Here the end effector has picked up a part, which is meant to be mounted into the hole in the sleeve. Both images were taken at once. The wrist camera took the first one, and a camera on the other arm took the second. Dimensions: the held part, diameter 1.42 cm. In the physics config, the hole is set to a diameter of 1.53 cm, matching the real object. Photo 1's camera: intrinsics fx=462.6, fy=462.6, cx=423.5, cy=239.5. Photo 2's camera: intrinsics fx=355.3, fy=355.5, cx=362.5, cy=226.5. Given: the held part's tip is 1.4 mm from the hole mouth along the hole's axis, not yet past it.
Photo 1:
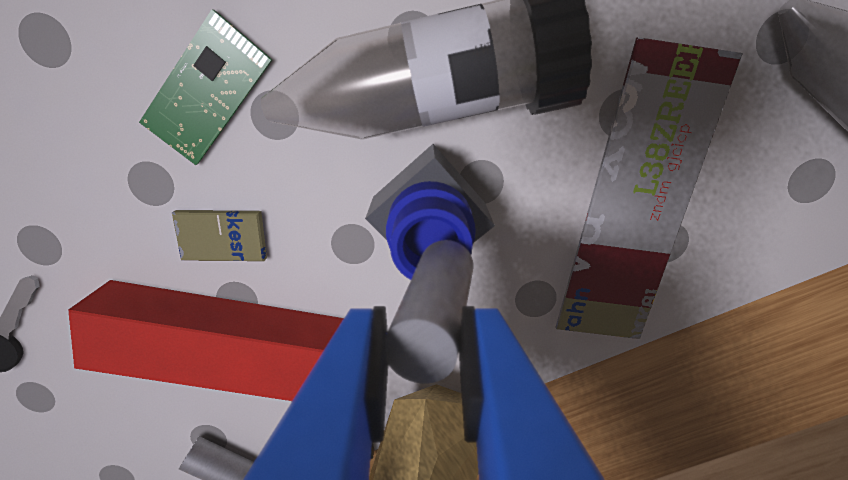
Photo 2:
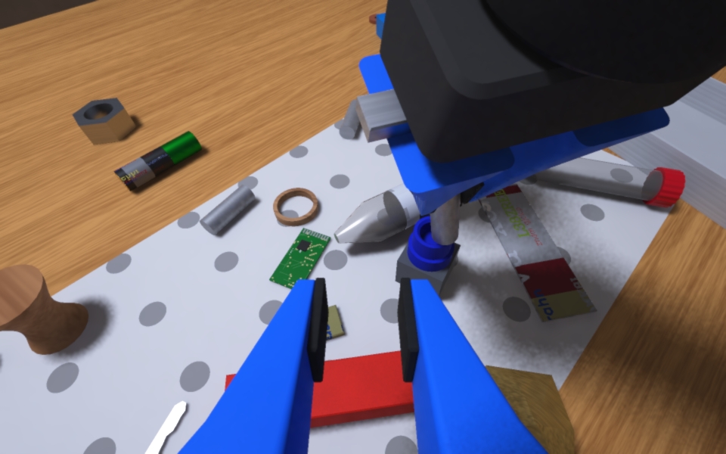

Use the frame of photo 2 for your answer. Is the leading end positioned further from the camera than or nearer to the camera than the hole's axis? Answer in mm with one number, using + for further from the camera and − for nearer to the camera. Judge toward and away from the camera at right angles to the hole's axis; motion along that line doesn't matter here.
-1
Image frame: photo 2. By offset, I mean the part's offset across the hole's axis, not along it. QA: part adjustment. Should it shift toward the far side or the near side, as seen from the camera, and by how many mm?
Far side, 1 mm
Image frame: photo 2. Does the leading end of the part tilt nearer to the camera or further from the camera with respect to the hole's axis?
Further
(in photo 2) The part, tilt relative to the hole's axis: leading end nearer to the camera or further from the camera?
Further
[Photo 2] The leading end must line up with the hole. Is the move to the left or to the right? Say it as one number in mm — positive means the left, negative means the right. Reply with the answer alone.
+6
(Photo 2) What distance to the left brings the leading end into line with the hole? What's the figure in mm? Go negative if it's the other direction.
+6
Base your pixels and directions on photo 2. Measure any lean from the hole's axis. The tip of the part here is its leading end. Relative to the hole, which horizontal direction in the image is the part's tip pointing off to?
Right
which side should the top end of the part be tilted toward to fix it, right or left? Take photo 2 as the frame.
right
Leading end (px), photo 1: [446, 264]
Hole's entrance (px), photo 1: [431, 248]
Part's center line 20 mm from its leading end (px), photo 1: [435, 301]
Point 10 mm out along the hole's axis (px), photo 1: [431, 263]
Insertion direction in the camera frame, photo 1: [0.00, -0.37, 0.93]
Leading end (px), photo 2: [444, 233]
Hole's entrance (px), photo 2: [433, 231]
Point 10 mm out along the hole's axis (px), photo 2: [436, 220]
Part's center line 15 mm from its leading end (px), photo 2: [444, 217]
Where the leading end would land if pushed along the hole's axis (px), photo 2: [444, 235]
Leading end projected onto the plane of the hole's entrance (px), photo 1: [446, 262]
